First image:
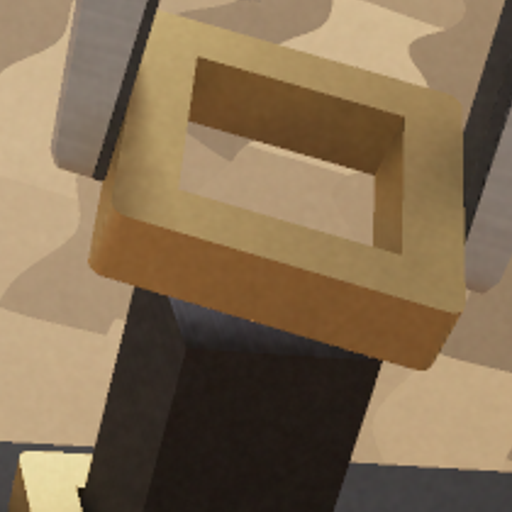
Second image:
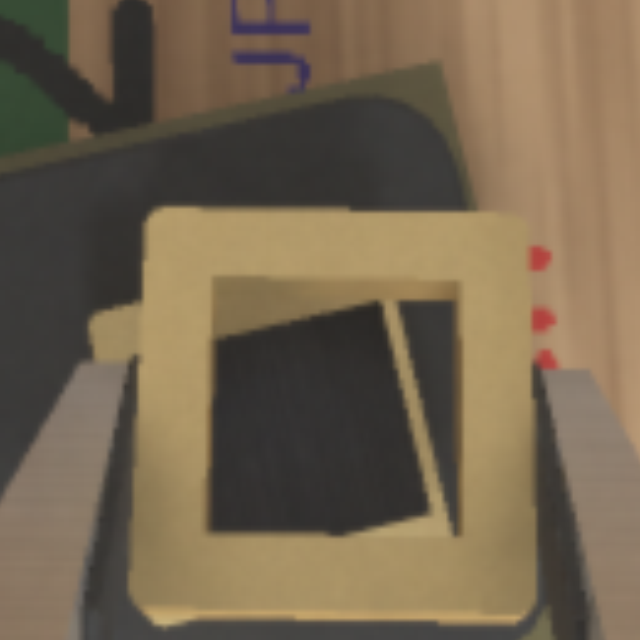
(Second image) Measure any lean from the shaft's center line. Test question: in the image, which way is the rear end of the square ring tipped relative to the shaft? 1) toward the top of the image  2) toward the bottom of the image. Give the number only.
1
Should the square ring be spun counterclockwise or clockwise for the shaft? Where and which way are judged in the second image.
Counterclockwise
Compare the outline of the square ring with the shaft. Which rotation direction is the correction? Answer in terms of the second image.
Counterclockwise
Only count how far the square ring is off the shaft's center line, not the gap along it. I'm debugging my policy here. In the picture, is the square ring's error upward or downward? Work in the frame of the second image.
Upward
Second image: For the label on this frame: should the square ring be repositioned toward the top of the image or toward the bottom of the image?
Bottom
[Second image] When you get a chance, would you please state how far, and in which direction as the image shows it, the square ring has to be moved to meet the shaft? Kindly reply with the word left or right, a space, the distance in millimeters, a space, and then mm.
left 1.6 mm
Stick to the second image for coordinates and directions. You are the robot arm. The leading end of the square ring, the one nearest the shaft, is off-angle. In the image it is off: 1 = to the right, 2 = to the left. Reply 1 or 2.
1
